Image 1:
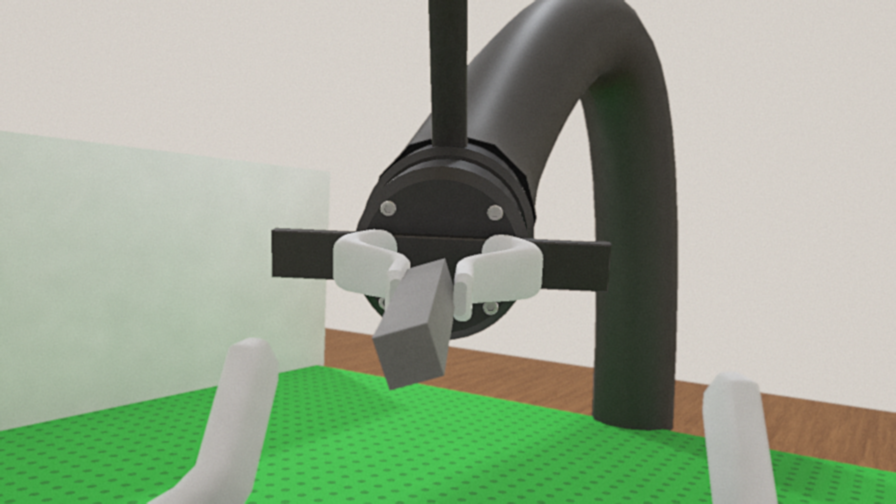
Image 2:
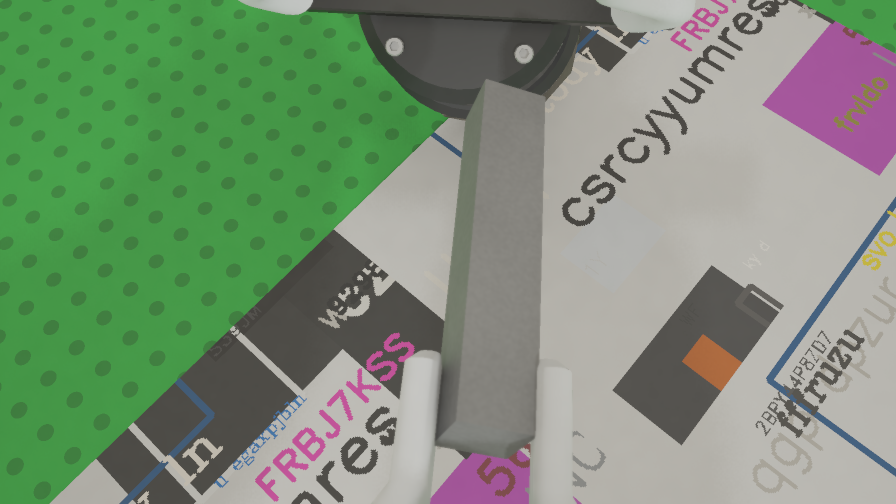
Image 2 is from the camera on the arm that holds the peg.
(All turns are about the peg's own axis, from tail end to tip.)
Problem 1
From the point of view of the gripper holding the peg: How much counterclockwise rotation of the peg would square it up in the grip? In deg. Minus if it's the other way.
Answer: 19
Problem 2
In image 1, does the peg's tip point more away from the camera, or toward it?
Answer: toward
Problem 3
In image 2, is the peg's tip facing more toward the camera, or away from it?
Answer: away
